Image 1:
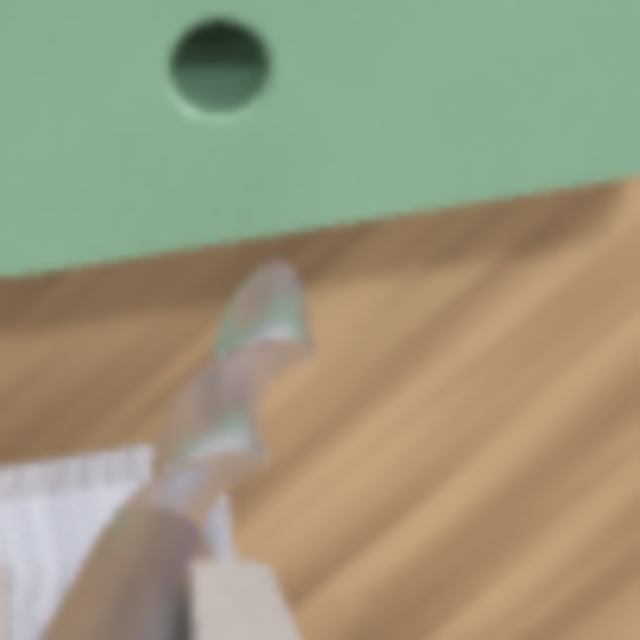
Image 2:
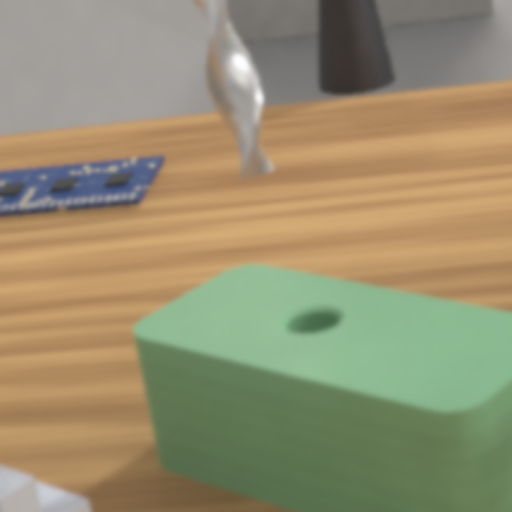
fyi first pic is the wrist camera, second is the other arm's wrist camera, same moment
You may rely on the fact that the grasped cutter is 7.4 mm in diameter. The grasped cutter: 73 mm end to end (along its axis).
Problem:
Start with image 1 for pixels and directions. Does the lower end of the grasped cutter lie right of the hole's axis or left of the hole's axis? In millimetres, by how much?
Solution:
right, 2.3 mm
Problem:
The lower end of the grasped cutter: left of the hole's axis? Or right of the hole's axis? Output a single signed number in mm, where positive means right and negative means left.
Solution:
2.3
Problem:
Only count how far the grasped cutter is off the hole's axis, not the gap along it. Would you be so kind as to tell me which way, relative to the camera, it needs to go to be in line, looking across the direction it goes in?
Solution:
Toward the camera
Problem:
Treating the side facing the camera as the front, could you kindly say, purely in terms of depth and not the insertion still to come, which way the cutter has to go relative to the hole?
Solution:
Toward the front
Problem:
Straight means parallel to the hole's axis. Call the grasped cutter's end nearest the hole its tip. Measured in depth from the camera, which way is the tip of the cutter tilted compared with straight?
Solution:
Away from the camera
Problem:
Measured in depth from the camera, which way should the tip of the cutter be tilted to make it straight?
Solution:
Toward the camera
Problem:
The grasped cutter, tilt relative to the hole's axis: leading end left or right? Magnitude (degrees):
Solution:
right, 14 degrees
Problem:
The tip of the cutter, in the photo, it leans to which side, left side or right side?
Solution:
right
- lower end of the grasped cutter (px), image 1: (285, 304)
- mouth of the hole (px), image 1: (219, 70)
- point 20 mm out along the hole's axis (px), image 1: (232, 158)
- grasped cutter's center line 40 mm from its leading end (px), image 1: (159, 554)
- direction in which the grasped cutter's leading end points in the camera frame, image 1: [0.27, -0.27, 0.92]
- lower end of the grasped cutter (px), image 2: (257, 174)
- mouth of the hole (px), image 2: (312, 319)
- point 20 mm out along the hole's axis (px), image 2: (293, 200)
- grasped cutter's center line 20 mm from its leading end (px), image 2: (221, 39)
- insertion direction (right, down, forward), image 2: [0.14, 0.91, 0.38]
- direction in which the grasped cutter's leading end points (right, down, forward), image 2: [0.25, 0.96, 0.13]
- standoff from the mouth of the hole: 27.8 mm
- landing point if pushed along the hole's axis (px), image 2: (284, 347)
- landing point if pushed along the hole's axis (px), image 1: (261, 164)
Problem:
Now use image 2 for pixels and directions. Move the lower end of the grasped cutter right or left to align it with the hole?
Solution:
right
